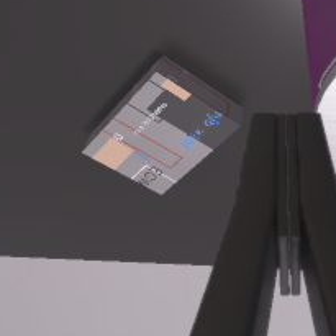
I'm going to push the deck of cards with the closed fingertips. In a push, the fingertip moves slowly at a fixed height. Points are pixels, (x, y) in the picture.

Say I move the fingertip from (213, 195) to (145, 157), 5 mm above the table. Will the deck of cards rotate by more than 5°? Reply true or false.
true

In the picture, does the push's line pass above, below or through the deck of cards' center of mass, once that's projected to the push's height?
Below it
